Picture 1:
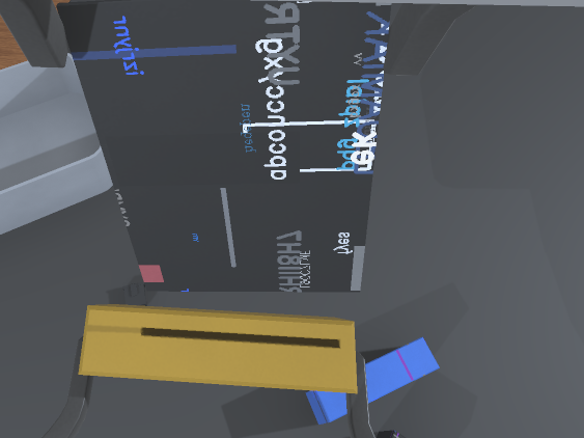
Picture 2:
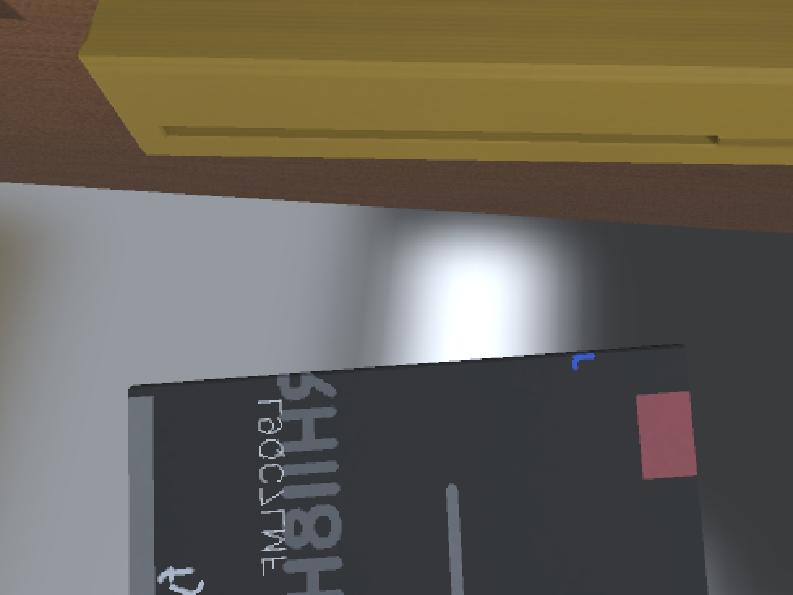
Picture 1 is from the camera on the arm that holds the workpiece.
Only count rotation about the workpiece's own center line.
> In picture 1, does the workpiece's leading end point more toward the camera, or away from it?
away

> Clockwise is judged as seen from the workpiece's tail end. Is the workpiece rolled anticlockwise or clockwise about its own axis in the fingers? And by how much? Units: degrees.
clockwise, 2.1 degrees

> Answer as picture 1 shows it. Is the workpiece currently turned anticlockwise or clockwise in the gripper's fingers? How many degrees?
clockwise, 2.1 degrees
